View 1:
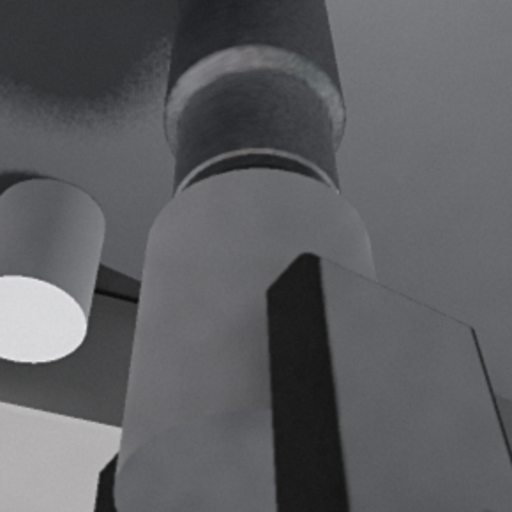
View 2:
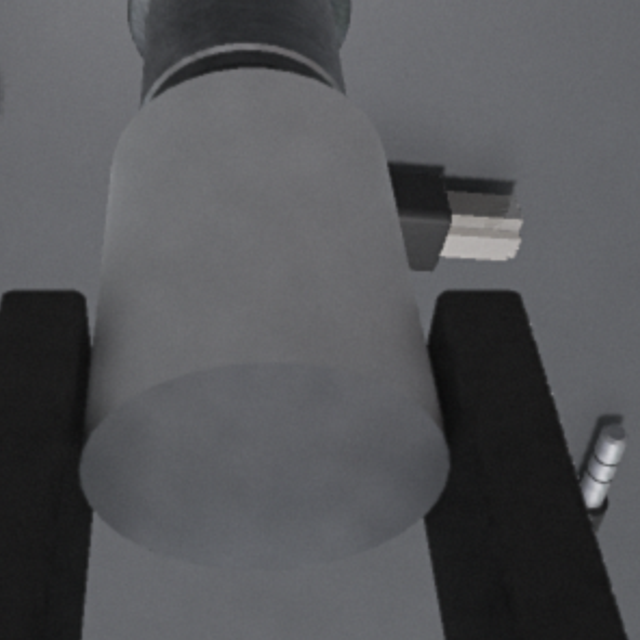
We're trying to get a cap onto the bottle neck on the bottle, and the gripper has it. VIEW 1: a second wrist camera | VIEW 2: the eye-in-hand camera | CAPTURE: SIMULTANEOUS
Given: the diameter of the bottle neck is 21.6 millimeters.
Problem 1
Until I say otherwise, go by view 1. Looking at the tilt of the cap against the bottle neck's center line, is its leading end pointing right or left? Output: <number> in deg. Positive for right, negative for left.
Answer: 0
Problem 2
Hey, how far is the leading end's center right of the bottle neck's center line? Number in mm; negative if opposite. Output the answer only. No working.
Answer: 0.0
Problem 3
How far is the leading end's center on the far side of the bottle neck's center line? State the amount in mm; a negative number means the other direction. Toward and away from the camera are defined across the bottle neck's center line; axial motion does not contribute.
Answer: -0.2
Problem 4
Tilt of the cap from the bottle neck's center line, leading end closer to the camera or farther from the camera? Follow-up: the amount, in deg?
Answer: 0°
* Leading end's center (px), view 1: [257, 255]
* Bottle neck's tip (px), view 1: [256, 220]
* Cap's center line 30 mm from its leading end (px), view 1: [263, 484]
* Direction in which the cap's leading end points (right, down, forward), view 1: [0.01, -0.61, 0.79]
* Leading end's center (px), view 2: [248, 176]
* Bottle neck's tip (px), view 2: [244, 132]
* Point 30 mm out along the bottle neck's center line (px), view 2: [255, 381]
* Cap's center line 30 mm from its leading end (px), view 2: [262, 456]
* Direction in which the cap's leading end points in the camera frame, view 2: [0.00, -0.61, 0.79]
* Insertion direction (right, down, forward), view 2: [0.00, -0.61, 0.79]
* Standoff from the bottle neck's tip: 6.7 mm
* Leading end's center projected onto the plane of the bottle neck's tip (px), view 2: [246, 131]
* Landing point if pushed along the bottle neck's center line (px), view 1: [256, 218]
